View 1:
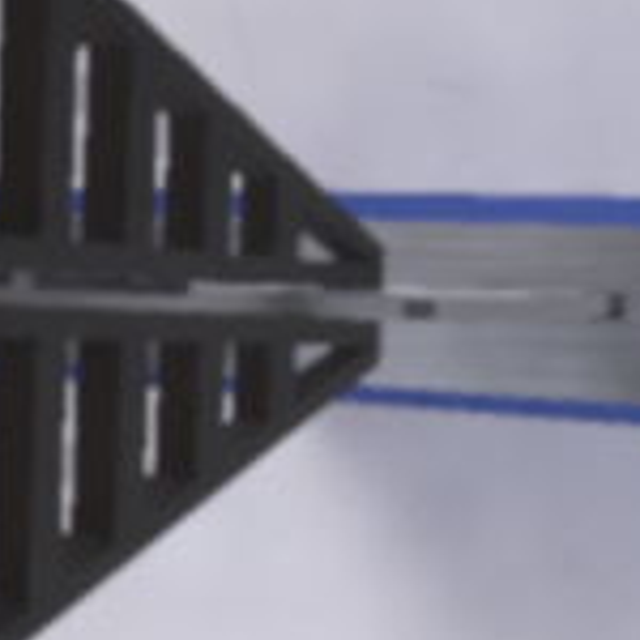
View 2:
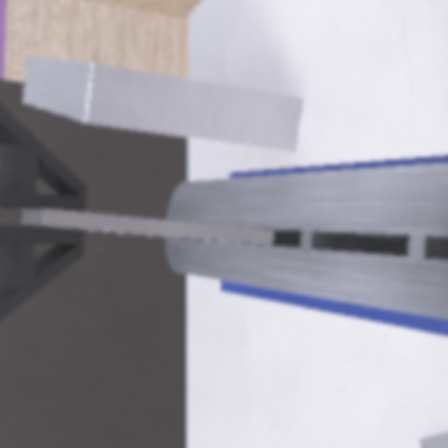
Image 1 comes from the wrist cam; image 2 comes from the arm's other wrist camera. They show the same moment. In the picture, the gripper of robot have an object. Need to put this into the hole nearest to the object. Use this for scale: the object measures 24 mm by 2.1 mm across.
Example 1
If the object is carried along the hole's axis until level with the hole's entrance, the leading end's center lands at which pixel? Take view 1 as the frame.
[517, 300]
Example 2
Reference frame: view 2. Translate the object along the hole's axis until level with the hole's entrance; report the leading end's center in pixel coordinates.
[265, 238]
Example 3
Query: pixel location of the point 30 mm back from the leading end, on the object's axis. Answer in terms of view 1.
[323, 303]
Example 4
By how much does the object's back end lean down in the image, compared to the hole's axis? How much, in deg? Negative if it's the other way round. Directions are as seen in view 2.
0
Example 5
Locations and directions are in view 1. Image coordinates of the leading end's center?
[499, 300]
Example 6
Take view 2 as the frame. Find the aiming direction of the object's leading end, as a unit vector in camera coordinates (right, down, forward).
[0.91, 0.07, 0.41]
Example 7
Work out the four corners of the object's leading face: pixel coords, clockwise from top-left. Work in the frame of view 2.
[220, 228], [274, 230], [273, 245], [219, 241]
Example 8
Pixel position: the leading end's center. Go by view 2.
[245, 236]
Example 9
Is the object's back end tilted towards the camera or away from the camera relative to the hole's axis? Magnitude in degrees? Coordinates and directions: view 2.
Away, 4°
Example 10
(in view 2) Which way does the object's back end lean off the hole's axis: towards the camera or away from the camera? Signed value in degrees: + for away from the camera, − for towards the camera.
4
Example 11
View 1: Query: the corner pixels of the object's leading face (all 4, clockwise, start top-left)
[396, 285], [608, 294], [607, 315], [395, 306]
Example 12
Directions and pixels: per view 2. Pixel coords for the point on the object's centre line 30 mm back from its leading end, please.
[45, 218]
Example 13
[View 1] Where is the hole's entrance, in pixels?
[519, 302]
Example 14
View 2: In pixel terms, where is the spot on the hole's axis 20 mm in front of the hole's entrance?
[141, 225]
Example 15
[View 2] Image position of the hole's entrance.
[265, 236]
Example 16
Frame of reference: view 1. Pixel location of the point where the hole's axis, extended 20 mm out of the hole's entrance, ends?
[401, 303]
